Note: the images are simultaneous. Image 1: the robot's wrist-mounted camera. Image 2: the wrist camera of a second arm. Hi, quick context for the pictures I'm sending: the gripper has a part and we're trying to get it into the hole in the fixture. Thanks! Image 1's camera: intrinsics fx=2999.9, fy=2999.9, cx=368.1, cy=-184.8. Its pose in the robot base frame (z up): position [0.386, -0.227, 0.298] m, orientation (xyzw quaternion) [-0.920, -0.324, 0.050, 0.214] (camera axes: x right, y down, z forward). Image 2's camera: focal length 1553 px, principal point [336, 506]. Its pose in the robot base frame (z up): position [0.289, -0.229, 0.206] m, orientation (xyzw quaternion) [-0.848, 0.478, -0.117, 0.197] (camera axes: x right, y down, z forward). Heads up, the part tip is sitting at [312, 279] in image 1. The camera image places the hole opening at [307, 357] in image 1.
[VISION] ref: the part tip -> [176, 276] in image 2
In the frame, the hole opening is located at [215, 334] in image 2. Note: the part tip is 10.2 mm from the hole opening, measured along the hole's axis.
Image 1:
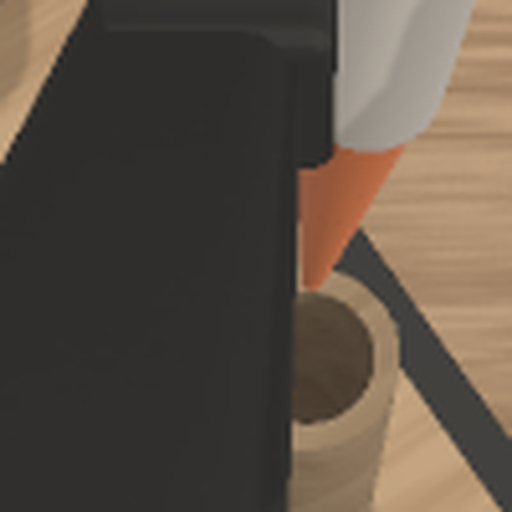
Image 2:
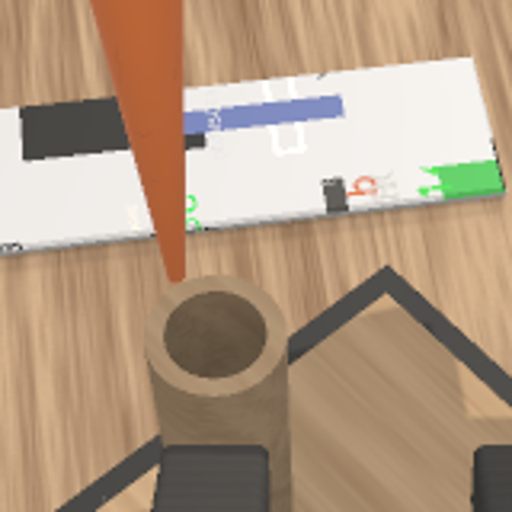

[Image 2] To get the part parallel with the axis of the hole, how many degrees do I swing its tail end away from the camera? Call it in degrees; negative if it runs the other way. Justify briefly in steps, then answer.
Lower end at [176, 276]
30 mm back along its center line: [141, 26]
If it were straight, that would be at [142, 40]
The difference has a component of 14.6 px away from the camera
At about 10.24 px/mm, that's 14.6 / 10.24 = 1.4 mm
Its tail end leans asin(1.4 / 30) = 3° that way, so its lower end points toward the camera
So: -3
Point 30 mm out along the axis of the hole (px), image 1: [320, 236]
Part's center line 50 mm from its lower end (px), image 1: [379, 27]
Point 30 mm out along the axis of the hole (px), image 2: [192, 129]
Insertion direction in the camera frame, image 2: [-0.01, 0.45, 0.89]
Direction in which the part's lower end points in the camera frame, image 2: [0.00, 0.49, 0.87]
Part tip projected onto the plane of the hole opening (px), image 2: [185, 336]
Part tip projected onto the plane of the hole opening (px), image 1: [308, 318]
